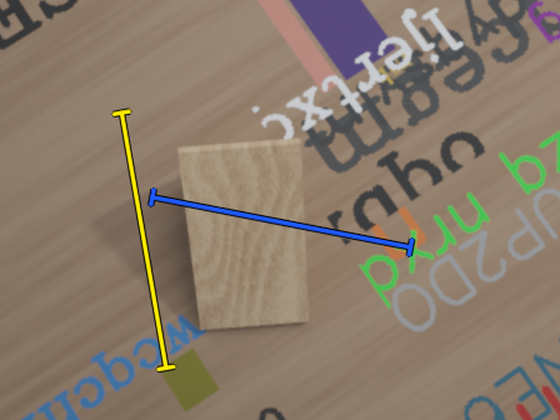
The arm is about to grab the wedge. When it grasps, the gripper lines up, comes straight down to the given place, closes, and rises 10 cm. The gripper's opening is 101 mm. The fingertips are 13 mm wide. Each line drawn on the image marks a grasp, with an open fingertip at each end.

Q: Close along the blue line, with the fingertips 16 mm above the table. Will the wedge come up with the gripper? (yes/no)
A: yes
